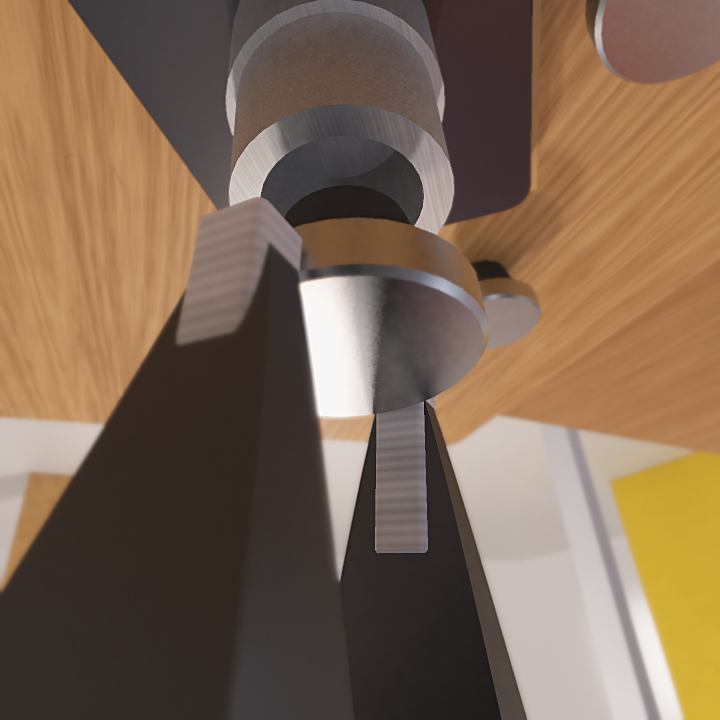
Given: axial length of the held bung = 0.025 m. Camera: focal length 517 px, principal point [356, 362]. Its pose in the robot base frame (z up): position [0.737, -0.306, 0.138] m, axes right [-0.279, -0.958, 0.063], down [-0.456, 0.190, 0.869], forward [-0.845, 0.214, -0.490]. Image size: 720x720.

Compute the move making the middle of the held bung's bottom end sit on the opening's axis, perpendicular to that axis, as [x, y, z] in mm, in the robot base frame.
[0.0, 0.0, 0.0]
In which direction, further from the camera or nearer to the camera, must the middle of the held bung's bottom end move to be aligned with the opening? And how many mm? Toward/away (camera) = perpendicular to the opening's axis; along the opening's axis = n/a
0.0 mm
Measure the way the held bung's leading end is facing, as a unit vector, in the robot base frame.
[-0.03, 0.00, -1.00]
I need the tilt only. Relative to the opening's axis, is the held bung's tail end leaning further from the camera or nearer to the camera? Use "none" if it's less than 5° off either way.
none
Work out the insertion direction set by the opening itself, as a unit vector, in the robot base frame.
[0.00, 0.00, -1.00]
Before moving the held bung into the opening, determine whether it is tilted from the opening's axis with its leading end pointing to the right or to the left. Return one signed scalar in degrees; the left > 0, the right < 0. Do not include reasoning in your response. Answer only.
0
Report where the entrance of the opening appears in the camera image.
[342, 206]
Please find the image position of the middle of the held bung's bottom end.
[344, 237]
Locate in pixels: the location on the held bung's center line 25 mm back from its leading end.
[353, 359]
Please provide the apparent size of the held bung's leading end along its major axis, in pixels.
129 px
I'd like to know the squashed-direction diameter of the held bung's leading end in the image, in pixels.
93 px
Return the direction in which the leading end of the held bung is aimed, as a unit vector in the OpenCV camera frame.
[-0.06, -0.86, 0.51]
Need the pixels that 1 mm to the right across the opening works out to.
5.5
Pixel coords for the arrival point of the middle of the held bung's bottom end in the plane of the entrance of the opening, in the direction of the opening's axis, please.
[342, 206]
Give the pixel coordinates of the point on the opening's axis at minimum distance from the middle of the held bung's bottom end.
[344, 236]
